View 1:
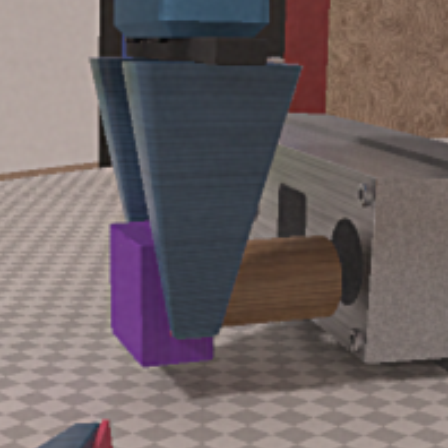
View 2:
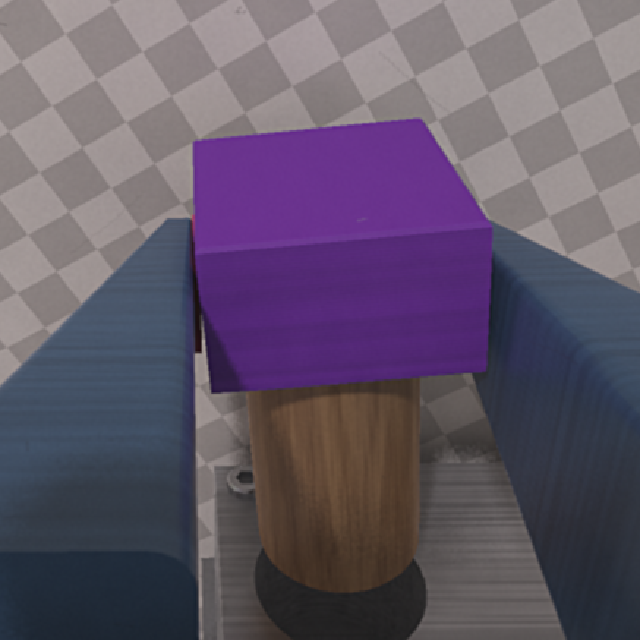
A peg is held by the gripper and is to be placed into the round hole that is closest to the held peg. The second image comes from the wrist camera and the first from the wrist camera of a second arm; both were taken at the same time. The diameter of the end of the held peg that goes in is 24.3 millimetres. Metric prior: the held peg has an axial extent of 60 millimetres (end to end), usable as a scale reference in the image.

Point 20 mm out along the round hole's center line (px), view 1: x=281, y=264
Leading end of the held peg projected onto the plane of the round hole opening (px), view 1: x=344, y=275
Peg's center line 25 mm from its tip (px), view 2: x=332, y=398
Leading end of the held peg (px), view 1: x=323, y=276
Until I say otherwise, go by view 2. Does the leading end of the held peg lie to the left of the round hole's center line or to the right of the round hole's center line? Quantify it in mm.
1 mm left
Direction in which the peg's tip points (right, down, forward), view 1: [0.92, -0.12, 0.38]
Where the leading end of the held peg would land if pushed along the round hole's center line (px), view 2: x=335, y=559
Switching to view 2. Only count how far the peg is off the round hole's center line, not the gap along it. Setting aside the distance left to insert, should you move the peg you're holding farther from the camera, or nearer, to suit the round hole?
Nearer
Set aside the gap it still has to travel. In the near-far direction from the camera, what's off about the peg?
It's too far from the camera.
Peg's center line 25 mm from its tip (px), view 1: x=244, y=282
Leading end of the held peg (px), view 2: x=337, y=527
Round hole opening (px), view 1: x=345, y=261
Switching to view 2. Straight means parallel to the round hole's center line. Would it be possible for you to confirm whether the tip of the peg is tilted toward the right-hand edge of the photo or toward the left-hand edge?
It is tilted toward the right-hand edge.
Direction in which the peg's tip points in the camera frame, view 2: [0.12, 0.89, 0.44]
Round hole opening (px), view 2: x=339, y=580
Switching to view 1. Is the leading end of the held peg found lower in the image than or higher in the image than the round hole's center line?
Lower
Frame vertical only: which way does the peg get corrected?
Toward the top
